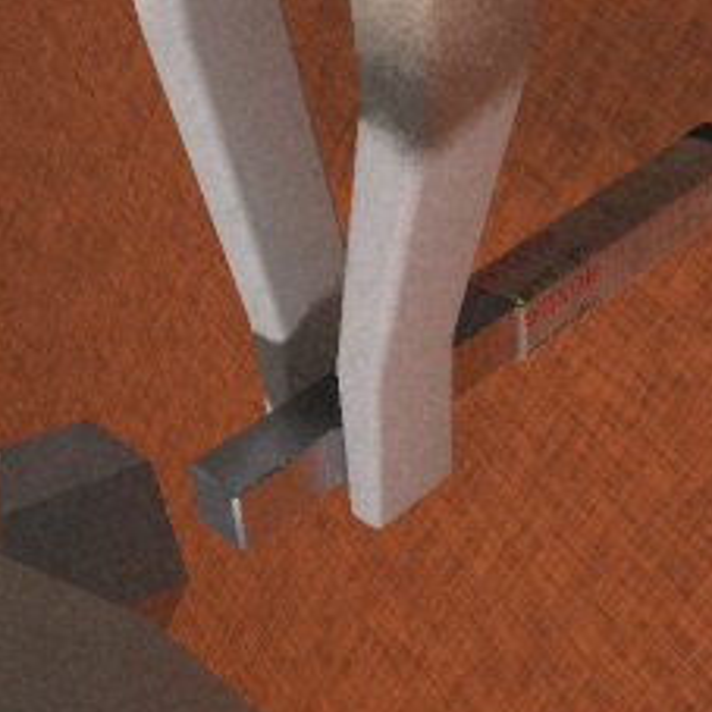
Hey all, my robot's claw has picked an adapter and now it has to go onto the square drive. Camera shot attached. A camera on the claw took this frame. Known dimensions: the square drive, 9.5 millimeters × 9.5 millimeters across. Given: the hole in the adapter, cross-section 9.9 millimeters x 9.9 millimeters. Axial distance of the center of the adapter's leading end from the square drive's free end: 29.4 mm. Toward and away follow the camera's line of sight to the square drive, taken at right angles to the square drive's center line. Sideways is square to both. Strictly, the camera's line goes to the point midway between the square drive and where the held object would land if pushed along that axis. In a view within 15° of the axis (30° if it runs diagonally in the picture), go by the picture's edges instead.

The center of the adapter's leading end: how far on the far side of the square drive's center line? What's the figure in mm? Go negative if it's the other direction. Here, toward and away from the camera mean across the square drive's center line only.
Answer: -45.0
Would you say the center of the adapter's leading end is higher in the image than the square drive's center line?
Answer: Yes
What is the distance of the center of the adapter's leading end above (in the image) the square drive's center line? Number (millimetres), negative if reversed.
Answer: +3.5
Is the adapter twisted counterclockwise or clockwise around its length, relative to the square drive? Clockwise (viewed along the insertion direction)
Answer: Clockwise
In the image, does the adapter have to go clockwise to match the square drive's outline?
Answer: No.
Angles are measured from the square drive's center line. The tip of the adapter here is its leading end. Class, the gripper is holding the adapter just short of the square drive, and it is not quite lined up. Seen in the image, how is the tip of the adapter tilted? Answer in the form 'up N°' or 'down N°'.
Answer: down 10°
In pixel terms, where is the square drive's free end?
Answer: (214, 509)
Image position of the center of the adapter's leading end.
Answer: (126, 527)
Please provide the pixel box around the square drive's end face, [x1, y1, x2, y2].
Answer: [190, 469, 239, 550]
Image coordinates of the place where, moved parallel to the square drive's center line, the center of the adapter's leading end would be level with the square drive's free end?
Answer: (354, 376)
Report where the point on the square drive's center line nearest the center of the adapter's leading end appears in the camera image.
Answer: (28, 636)
